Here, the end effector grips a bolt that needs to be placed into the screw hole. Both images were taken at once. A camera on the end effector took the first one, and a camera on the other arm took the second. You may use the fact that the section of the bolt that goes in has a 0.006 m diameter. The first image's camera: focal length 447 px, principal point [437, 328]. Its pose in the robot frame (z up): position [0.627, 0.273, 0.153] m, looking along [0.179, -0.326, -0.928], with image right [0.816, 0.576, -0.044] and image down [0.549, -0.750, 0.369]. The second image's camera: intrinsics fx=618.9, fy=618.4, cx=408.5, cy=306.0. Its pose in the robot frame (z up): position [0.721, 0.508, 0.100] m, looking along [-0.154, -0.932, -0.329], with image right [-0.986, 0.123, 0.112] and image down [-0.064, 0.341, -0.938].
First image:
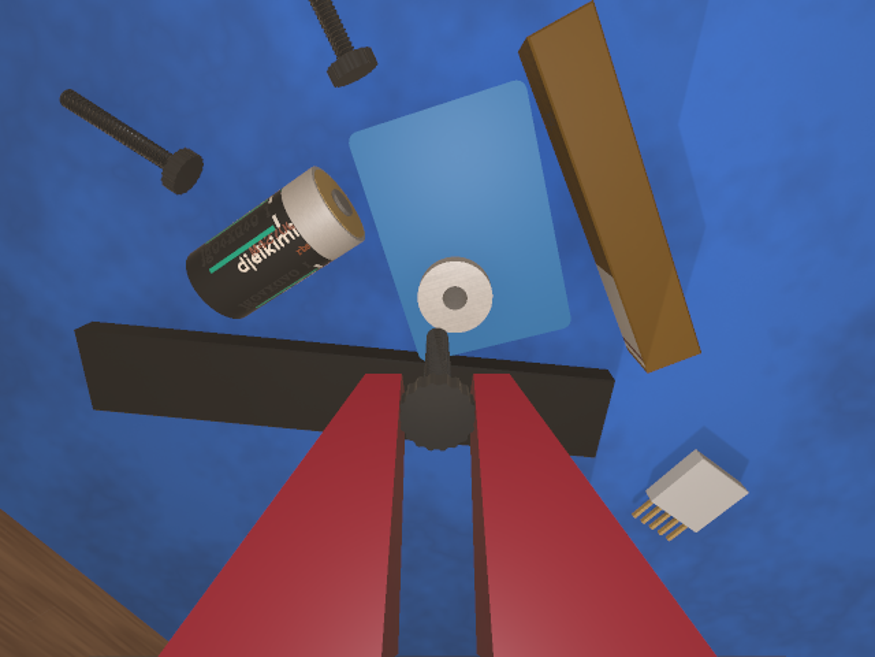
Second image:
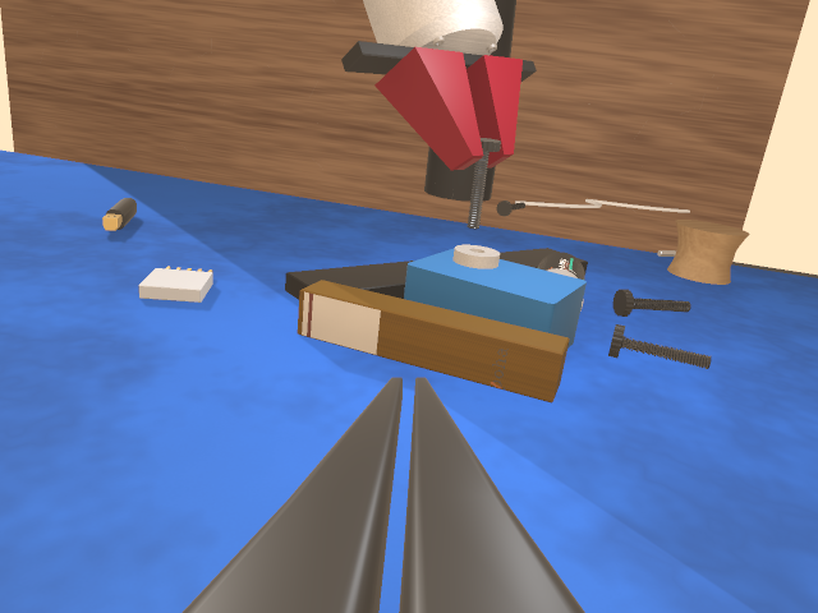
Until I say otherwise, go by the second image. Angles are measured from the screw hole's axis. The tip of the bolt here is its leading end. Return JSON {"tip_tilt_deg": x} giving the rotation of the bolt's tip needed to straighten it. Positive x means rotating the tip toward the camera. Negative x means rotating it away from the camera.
{"tip_tilt_deg": 3}
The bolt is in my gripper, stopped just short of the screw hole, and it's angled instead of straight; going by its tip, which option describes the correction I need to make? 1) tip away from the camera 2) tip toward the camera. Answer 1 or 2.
2
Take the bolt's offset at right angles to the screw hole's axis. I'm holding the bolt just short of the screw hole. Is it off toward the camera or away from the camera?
It's off away from the camera.
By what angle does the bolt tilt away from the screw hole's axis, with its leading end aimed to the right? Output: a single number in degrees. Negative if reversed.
1
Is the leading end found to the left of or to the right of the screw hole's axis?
left
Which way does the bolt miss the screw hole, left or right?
left
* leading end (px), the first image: [437, 337]
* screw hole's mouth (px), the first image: [454, 298]
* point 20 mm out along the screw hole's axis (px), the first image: [454, 324]
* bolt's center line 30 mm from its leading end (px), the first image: [437, 392]
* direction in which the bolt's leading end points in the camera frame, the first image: [0.00, -0.35, 0.94]
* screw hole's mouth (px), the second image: [477, 250]
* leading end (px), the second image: [473, 227]
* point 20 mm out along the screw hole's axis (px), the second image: [484, 206]
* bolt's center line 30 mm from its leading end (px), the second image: [481, 161]
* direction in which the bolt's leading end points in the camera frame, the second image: [-0.09, 0.92, 0.37]
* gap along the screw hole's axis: 8.5 mm
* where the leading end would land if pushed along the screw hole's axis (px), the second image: [470, 245]
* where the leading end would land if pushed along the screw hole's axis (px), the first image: [438, 325]
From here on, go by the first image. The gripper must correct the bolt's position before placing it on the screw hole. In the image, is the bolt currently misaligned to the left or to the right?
To the left
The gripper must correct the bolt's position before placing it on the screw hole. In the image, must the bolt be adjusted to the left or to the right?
To the right
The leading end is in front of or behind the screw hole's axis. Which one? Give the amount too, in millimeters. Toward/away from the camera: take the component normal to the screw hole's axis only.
behind, 8.5 mm
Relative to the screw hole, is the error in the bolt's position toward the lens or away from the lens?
Away from the lens
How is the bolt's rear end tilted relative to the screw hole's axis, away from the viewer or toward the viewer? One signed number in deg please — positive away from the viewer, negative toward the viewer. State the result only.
-1
